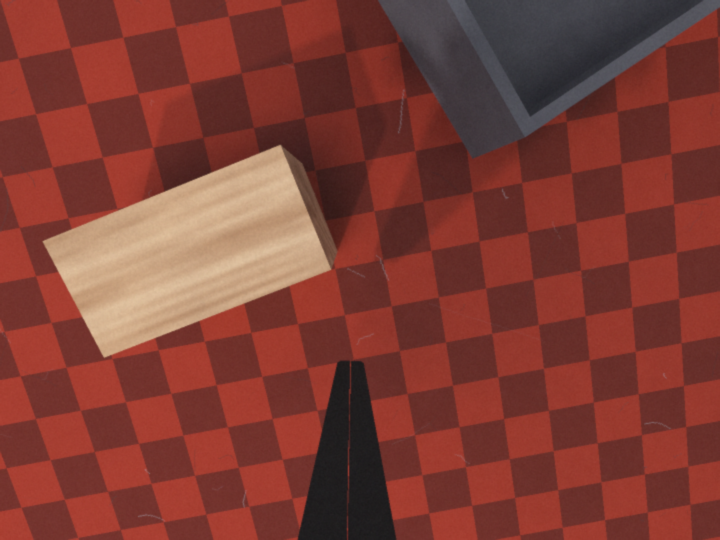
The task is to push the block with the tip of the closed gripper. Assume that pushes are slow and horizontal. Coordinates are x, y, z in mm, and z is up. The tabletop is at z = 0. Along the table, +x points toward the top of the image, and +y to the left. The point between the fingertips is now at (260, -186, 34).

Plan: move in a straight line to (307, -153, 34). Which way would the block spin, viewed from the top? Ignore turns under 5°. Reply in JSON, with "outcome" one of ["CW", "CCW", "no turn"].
{"outcome": "CCW"}

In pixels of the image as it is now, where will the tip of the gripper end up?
(252, 231)

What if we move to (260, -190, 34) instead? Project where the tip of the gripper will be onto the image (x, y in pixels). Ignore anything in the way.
(362, 364)

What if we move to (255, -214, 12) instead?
(417, 352)
